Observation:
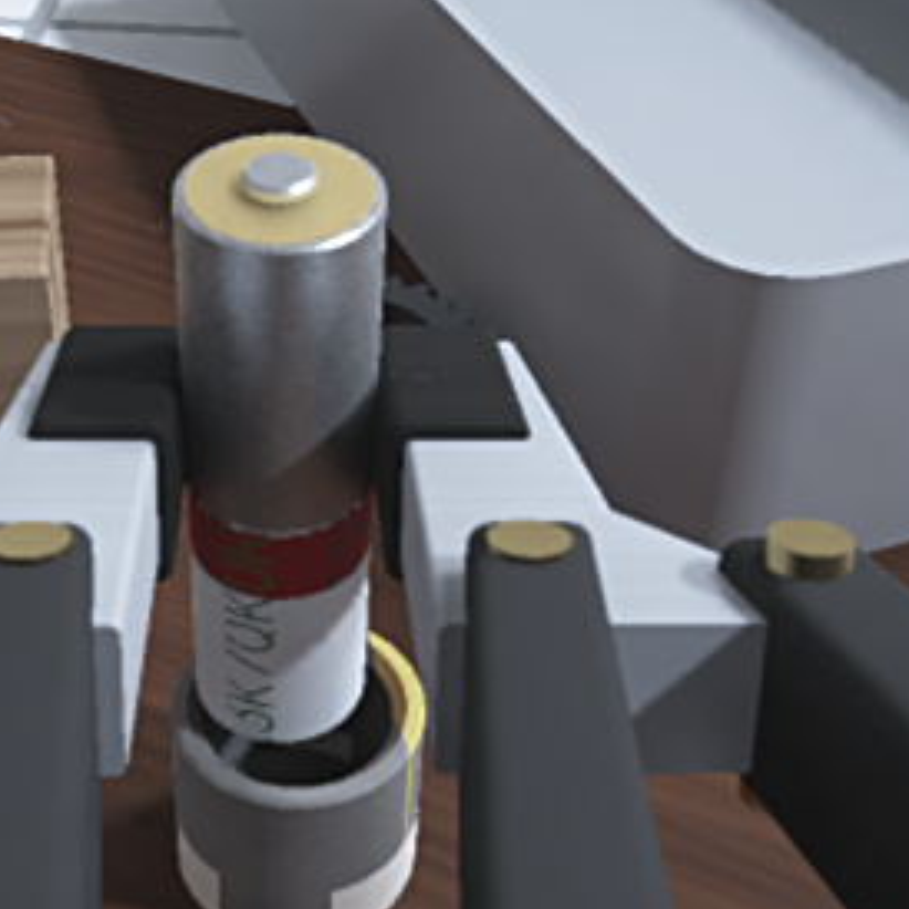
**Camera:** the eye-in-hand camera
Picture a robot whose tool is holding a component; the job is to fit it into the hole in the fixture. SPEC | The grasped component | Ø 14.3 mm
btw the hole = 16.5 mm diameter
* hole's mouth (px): (297, 702)
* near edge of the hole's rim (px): (297, 779)
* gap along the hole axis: 0.5 mm

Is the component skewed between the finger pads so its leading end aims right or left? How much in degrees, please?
0.0°
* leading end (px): (280, 677)

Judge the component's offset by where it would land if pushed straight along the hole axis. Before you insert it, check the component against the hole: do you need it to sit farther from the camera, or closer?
Closer

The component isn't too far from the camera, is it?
Yes, it is.
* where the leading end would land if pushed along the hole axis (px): (280, 681)
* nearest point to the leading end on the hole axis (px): (297, 698)

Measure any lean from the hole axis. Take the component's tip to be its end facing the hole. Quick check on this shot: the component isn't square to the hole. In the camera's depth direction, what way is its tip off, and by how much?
Away from the camera, 2.8°
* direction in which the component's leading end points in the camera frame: [-0.01, 0.77, 0.64]
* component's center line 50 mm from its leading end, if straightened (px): (279, 167)
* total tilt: 2.8°
